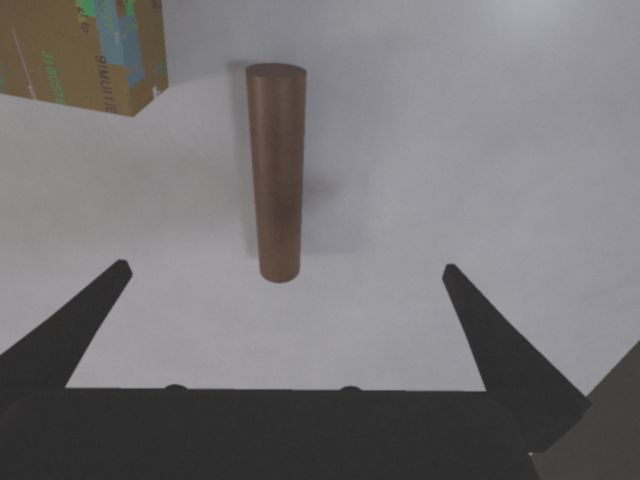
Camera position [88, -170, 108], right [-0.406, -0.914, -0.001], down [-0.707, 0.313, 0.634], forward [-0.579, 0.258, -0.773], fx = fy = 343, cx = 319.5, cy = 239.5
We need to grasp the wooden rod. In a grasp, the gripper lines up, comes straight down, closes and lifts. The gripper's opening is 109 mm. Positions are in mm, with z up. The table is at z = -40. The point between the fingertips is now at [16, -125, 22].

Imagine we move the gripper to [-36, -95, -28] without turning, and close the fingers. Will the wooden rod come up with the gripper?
No
